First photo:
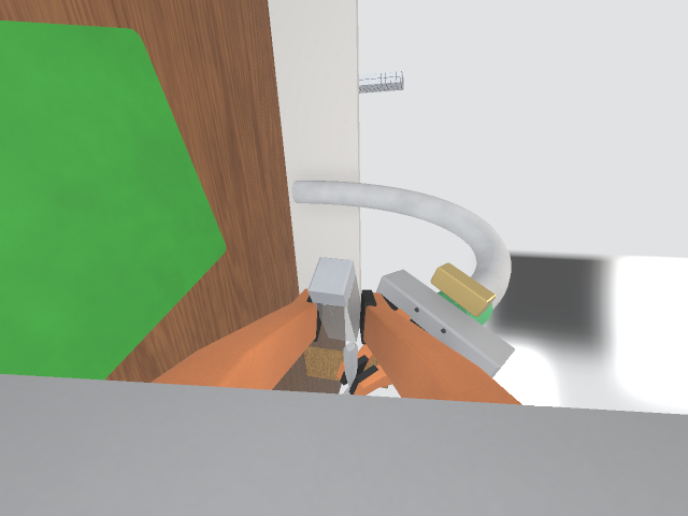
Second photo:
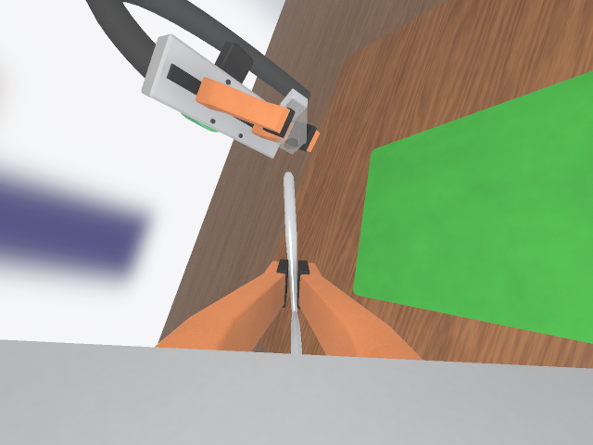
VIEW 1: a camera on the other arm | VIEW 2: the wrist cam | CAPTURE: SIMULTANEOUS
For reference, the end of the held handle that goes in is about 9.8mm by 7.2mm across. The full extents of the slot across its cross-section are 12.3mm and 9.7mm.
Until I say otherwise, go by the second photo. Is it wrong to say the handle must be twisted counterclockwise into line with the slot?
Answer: Yes

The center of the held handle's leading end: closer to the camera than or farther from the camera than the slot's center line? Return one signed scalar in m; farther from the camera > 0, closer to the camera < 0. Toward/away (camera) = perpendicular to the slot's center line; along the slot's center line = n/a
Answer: 0.002

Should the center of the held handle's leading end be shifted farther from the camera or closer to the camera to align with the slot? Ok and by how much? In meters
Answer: 0.002 m closer

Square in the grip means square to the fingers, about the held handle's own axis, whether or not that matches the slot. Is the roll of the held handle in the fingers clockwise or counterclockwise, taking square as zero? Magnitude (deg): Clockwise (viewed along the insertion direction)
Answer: 0 degrees

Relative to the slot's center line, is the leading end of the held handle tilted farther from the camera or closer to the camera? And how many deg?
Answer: 4 degrees closer

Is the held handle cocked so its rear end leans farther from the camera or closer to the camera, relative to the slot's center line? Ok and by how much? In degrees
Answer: 4 degrees farther

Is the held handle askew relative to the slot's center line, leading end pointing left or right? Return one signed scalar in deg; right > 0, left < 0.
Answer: -5

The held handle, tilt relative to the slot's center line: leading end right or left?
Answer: left
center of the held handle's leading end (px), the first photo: [350, 346]
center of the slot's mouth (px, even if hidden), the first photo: [346, 324]
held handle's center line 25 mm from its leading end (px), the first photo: [350, 360]
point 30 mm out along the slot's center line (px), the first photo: [352, 346]
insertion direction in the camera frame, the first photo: [-0.14, -0.63, -0.76]
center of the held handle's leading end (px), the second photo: [288, 174]
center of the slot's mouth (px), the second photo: [291, 143]
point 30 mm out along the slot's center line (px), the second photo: [289, 176]
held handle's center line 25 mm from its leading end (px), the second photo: [289, 206]
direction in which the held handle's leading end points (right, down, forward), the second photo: [-0.05, -0.93, 0.35]
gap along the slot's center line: 0.026 m
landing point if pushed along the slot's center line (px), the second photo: [290, 145]
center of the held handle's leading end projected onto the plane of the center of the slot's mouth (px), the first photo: [344, 327]
